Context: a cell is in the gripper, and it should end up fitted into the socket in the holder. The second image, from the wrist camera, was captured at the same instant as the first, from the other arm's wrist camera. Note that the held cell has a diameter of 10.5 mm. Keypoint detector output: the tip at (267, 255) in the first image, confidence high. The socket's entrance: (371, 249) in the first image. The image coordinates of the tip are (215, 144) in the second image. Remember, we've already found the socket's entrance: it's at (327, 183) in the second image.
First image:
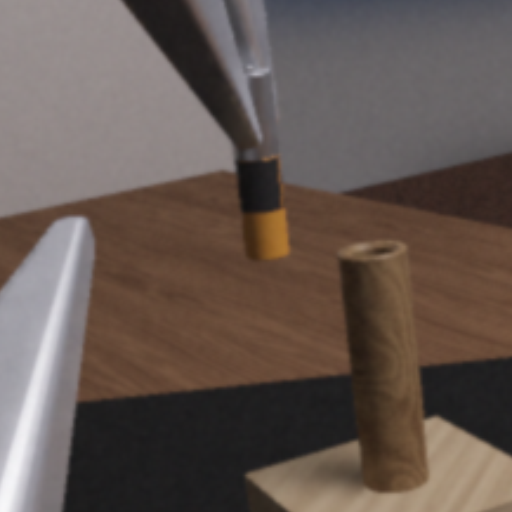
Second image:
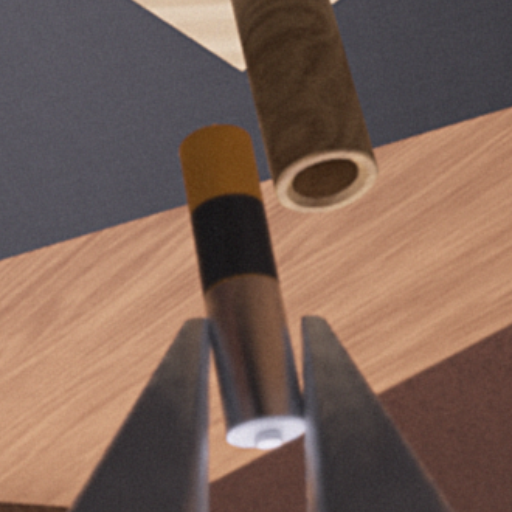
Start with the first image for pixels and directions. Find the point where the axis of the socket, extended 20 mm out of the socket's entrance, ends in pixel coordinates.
(363, 170)
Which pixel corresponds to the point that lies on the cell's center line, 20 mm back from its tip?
(258, 173)
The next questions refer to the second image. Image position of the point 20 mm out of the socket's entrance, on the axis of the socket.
(354, 288)
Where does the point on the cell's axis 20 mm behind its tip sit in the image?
(237, 267)
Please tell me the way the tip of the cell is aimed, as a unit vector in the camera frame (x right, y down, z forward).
[-0.16, -0.91, 0.37]
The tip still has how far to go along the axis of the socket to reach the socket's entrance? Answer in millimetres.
4.5 mm
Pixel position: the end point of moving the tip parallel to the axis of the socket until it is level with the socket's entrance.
(209, 119)
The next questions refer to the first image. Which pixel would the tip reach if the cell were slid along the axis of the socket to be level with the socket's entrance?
(269, 273)
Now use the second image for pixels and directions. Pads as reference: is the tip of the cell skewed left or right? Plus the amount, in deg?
left, 9°
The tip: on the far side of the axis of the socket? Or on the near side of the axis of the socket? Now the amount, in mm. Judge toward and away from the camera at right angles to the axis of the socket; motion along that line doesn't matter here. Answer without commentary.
near side, 23.8 mm
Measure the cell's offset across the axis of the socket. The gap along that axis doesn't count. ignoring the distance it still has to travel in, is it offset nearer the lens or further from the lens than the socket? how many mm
nearer the lens, 23.8 mm
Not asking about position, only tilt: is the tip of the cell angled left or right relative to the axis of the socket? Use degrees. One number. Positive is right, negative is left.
1
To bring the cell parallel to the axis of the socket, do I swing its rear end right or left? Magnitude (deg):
right, 1°
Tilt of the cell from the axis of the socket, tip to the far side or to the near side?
near side
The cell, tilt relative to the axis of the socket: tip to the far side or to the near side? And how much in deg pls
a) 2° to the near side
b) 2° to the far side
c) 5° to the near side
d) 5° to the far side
a
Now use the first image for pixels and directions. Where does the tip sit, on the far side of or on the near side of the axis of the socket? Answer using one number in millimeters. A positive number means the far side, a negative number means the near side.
-12.1
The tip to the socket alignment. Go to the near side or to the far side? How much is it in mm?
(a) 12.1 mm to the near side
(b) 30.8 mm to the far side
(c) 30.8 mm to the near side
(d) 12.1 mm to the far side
d
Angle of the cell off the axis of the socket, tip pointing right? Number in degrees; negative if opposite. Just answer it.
-1
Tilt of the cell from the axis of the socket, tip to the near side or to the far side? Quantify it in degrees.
far side, 2°
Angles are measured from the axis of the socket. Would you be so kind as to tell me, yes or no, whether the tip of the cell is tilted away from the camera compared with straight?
Yes
